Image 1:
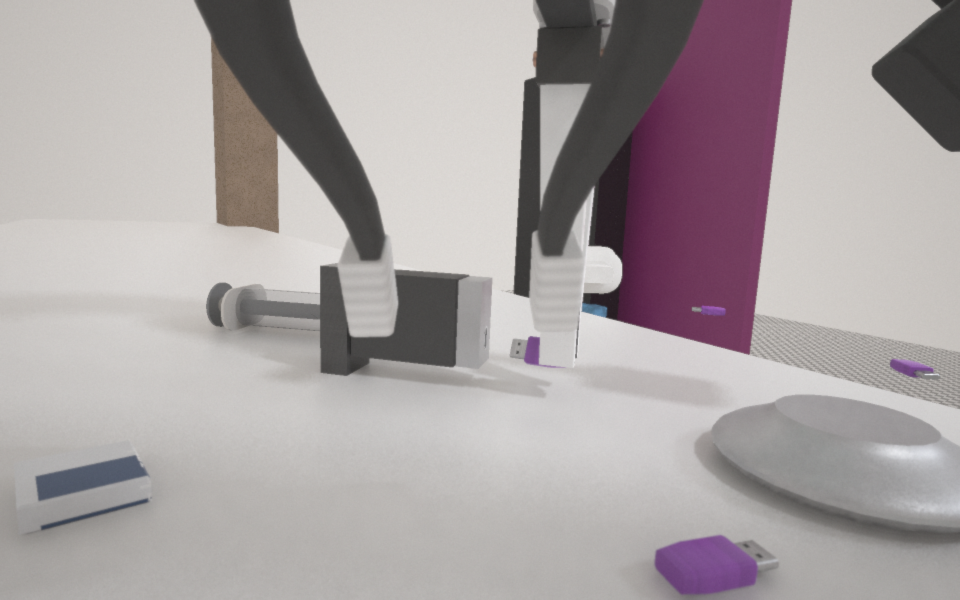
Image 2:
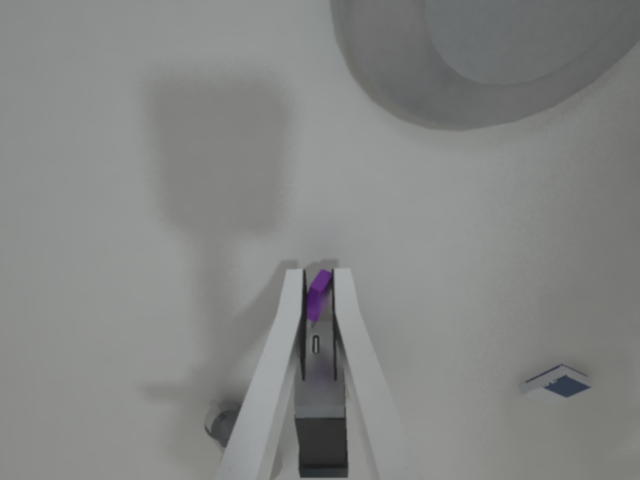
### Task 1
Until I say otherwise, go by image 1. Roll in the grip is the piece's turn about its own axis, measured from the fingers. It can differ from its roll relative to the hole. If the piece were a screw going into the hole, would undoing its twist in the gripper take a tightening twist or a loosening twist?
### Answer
It would take a loosening twist of 26 degrees.
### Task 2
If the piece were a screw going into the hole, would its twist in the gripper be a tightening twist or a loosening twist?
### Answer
It would be a tightening twist of 26 degrees.
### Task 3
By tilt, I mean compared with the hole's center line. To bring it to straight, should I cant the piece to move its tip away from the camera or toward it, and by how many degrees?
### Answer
Tip toward the camera, 8°
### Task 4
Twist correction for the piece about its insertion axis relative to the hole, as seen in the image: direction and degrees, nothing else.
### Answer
counterclockwise 26°
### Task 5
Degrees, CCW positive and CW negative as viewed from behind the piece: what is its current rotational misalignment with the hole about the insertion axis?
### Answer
-26°
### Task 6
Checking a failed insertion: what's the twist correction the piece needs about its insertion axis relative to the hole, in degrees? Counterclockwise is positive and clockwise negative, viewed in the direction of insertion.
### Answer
26°
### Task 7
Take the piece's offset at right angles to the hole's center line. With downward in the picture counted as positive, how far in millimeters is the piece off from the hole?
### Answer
+3.0 mm
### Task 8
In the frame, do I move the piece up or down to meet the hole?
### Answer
up
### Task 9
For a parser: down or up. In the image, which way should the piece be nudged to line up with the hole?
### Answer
up
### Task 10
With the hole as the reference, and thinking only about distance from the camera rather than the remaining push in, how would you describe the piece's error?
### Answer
Further from the camera than the target
